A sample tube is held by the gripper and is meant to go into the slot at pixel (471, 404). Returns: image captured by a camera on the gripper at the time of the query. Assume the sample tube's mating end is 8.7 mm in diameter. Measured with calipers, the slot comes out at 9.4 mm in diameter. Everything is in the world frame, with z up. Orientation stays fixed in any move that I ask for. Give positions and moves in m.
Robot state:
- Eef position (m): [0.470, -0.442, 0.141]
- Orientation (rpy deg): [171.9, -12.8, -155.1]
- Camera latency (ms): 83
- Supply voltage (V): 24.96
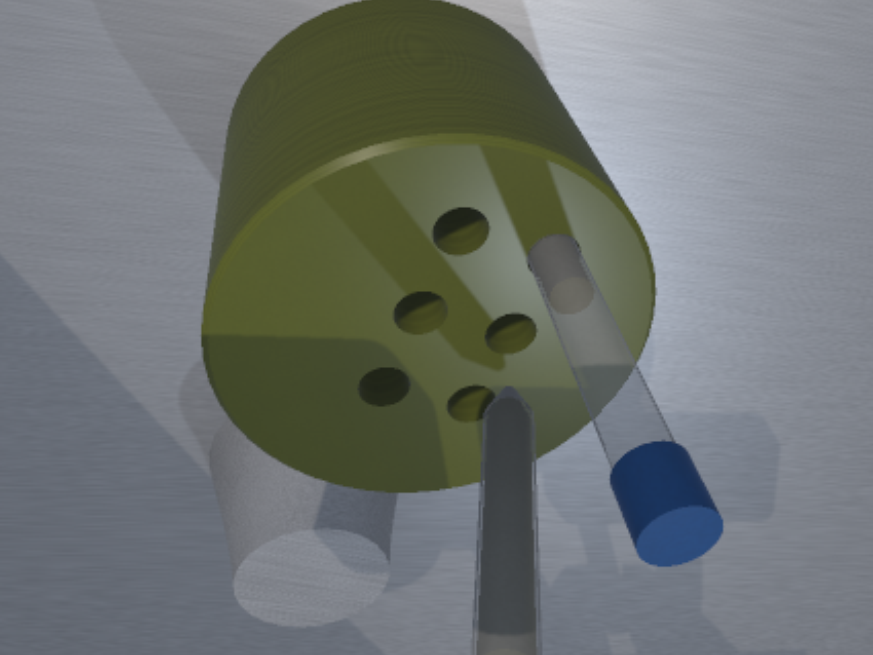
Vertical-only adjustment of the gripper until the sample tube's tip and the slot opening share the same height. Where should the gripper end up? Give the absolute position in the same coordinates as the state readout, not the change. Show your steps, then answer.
Now at [0.470, -0.442, 0.141]
Move by [0.000, 0.000, -0.004]
x: 0.470 + 0.000 = 0.470
y: -0.442 + 0.000 = -0.442
z: 0.141 - 0.004 = 0.137
Answer: [0.470, -0.442, 0.137]
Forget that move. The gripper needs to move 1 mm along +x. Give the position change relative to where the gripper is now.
[0.001, 0.000, 0.000]
